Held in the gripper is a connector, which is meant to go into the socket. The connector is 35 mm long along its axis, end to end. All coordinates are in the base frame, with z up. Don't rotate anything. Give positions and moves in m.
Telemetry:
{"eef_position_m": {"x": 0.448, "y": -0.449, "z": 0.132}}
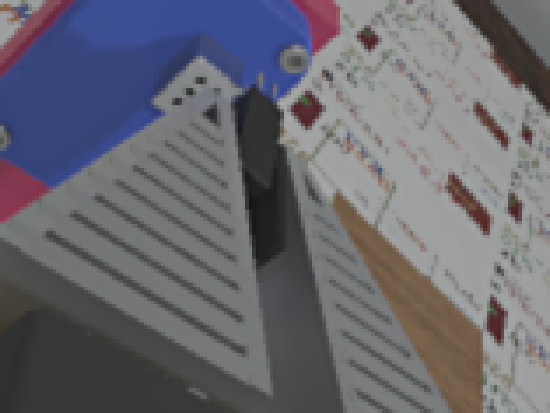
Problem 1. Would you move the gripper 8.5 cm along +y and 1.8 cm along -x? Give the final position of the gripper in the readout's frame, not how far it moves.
{"x": 0.430, "y": -0.364, "z": 0.132}
